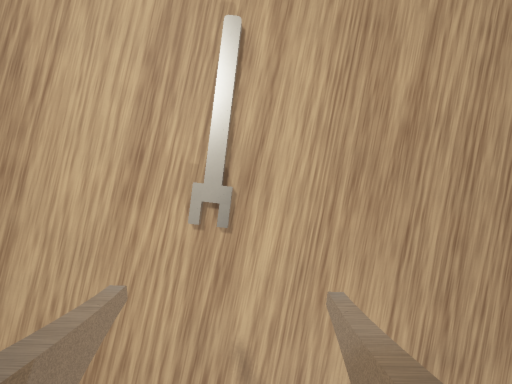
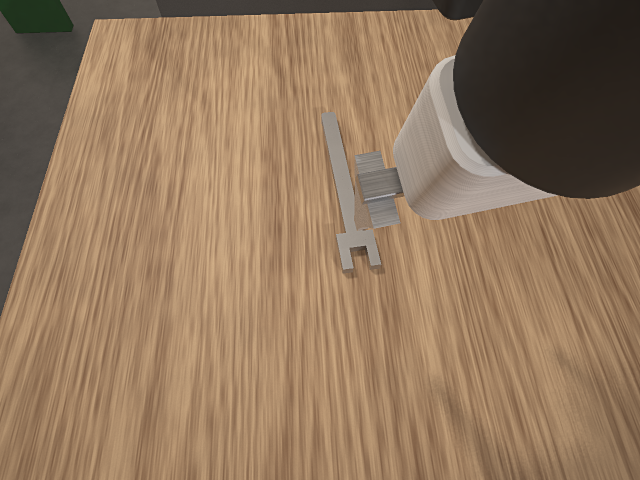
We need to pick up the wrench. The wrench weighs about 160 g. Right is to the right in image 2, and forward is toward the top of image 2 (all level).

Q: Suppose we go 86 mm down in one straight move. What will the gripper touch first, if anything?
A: Nothing
